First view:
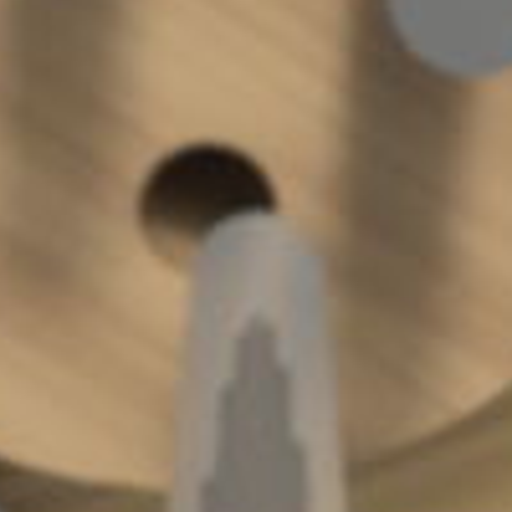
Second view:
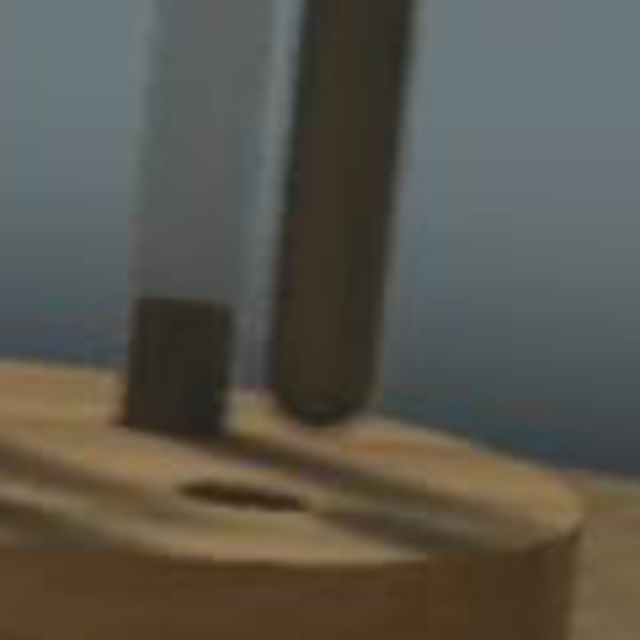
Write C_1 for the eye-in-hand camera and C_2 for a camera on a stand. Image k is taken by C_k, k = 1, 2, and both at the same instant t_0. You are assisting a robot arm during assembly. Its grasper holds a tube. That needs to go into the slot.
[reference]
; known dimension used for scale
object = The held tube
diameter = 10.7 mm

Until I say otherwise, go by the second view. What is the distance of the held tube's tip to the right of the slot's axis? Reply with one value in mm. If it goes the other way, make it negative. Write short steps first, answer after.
Tip at x=313, y=435, slot at x=245, y=496
Gap along the axis ≈ 5.5 mm
Pushed straight in, it lands at x=306, y=501
Its miss has a component of 61.5 px to the right
Scale that way ≈ 12.21 px/mm
Offset = 61.5 / 12.21 = 5.0 mm
=> 5.0
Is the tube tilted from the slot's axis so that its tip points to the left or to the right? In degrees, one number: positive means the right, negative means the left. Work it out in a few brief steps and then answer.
Tip at x=313, y=435
30 mm back along its center line: x=350, y=78
If it were straight, that would be at x=351, y=78
The difference has a component of 0.8 px to the left
At about 12.33 px/mm, that's 0.8 / 12.33 = 0.1 mm
Its rear end leans asin(0.1 / 30) = 0° that way
=> 0
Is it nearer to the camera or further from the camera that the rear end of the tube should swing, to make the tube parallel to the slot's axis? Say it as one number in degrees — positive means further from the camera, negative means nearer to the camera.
0
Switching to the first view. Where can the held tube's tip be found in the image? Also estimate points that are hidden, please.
x=258, y=266
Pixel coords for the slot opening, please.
x=207, y=213
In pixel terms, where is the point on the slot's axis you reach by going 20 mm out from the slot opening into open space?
x=203, y=271
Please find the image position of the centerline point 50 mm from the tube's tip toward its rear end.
x=257, y=450
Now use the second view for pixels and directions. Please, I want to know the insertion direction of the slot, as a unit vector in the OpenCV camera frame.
[-0.09, 0.99, 0.11]
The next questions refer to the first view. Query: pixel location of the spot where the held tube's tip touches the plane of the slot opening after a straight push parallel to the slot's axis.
x=257, y=250
